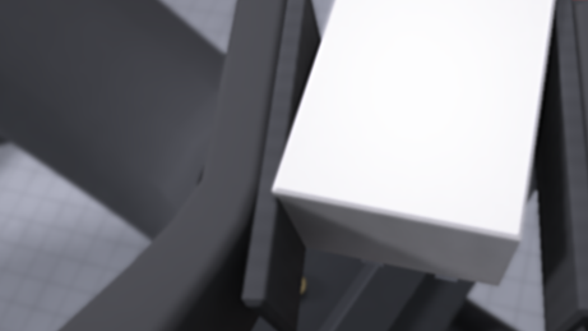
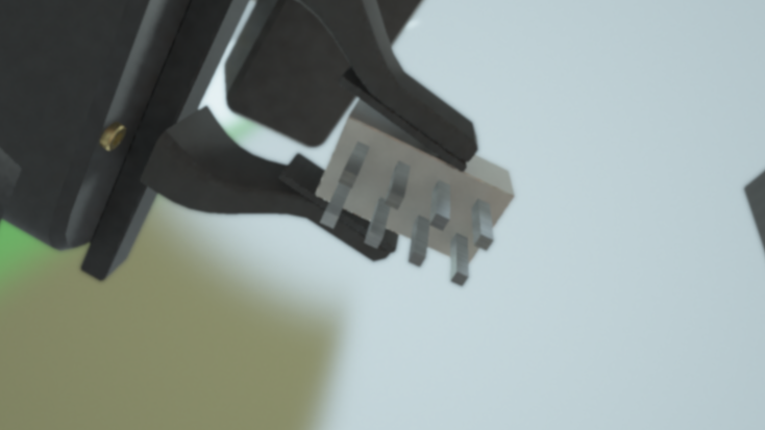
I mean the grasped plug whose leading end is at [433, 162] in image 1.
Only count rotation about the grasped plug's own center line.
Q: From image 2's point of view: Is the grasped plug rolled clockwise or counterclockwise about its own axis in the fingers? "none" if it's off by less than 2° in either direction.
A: counterclockwise
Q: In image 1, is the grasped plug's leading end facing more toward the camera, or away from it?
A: away
